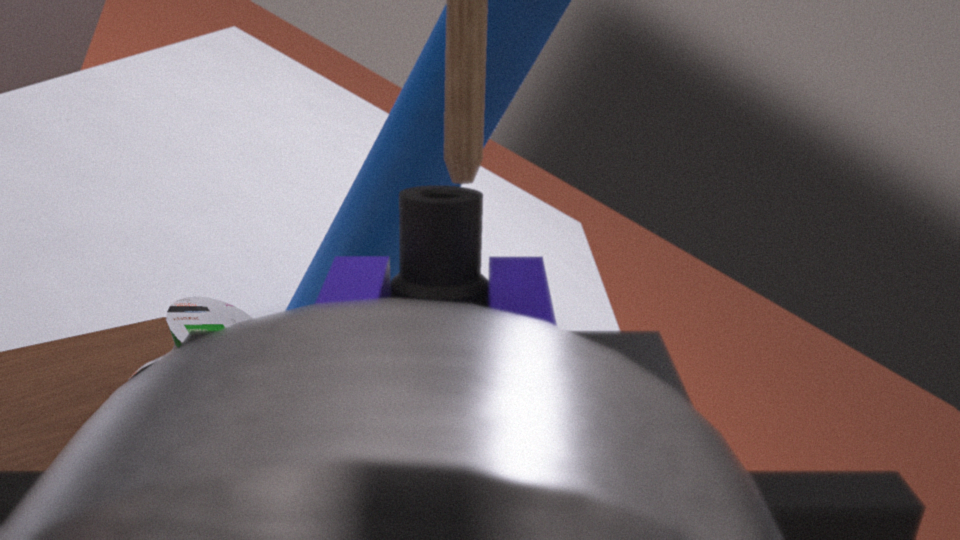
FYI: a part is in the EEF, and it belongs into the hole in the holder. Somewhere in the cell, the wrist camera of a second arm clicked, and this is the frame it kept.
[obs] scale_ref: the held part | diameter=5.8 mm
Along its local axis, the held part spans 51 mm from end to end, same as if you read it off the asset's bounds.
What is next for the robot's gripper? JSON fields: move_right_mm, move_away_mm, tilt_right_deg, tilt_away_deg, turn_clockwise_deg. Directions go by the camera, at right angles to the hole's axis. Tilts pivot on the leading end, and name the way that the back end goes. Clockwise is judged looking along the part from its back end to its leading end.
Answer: {"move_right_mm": -3.3, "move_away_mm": 8.1, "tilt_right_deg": 0, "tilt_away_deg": -1, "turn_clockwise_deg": 0}

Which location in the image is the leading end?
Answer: [462, 182]

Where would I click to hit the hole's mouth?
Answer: [441, 193]

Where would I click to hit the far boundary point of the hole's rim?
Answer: [441, 189]

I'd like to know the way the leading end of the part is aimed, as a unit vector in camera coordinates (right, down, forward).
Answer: [-0.03, 0.96, 0.29]

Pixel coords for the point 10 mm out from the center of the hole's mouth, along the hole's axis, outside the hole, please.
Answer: [442, 131]

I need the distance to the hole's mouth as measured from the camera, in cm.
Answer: 12.1 cm

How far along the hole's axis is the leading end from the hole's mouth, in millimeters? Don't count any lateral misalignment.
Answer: 3.5 mm

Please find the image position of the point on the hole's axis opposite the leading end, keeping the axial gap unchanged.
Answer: [441, 172]

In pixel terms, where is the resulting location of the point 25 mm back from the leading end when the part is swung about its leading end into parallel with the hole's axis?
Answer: [466, 6]

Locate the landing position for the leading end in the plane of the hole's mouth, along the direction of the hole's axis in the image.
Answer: [462, 204]

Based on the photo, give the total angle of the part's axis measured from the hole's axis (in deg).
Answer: 1 degree
